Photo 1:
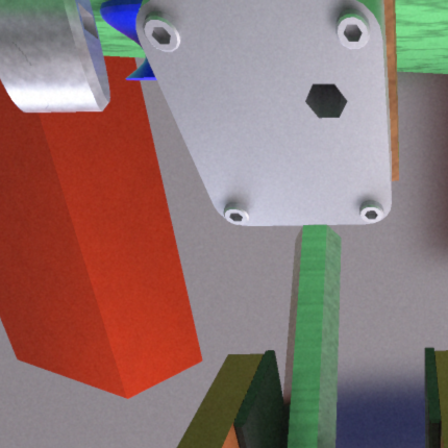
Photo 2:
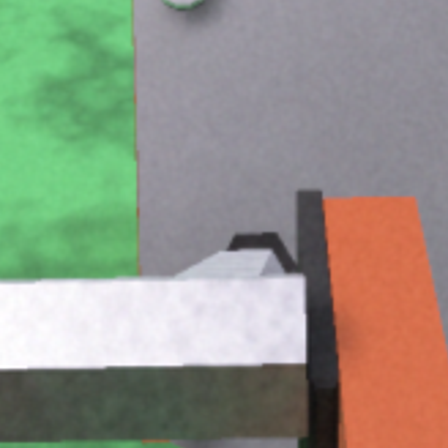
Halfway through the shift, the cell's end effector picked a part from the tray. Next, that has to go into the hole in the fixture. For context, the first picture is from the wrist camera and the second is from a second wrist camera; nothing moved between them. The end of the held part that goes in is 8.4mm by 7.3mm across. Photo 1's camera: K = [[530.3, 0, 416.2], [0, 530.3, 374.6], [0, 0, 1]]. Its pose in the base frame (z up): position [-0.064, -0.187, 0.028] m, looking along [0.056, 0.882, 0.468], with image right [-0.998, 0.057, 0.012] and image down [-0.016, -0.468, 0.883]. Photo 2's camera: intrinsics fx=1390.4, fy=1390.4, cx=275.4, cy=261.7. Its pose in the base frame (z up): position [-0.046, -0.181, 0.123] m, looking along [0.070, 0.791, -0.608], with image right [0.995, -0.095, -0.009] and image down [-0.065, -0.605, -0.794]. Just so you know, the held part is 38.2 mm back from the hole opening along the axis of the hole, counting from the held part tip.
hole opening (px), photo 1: (326, 101)
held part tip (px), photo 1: (318, 236)
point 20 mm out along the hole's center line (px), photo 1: (320, 166)
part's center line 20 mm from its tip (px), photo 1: (313, 329)
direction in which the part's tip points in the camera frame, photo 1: [-0.04, -0.89, 0.45]
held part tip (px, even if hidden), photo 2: (247, 294)
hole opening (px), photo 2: (256, 268)
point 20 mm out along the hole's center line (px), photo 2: (256, 281)
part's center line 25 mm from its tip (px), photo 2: (236, 316)
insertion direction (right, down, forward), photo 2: [-0.01, -0.05, 1.00]
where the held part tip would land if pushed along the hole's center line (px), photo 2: (250, 267)
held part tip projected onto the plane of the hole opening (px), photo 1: (329, 102)

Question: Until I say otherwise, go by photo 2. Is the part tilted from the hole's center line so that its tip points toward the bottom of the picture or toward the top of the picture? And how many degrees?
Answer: down, 1°

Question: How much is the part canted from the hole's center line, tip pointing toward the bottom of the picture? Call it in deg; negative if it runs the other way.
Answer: 1

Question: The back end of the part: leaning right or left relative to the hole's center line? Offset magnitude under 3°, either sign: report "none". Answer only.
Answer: none

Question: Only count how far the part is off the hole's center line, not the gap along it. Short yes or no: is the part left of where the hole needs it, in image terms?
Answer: Yes

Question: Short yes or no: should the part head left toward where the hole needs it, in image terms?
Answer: No

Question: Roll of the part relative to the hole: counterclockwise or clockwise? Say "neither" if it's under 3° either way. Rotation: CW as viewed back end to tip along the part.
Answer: neither

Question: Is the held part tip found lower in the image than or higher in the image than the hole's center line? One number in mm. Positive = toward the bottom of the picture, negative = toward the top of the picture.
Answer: 0
